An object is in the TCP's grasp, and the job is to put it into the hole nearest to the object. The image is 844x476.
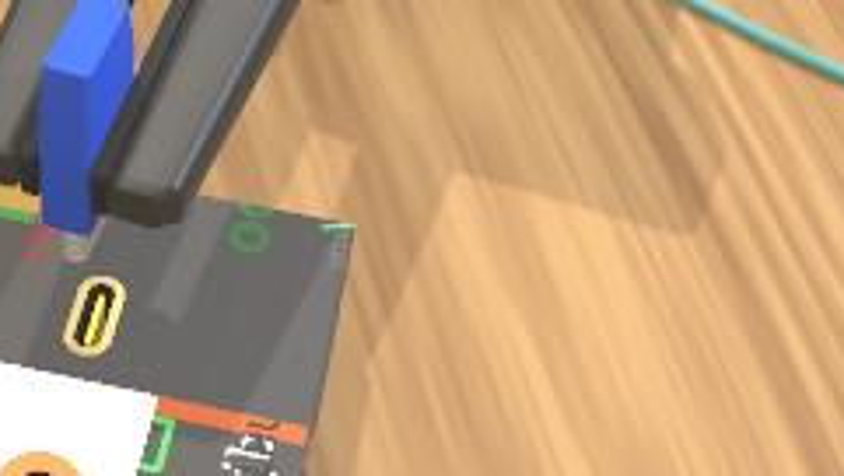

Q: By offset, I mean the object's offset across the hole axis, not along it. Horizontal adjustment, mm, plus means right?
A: 0.7 mm
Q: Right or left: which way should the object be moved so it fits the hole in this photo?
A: right
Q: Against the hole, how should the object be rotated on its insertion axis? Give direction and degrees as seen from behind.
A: Anticlockwise 6°
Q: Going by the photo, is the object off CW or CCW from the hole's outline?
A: It's off 6° CW.
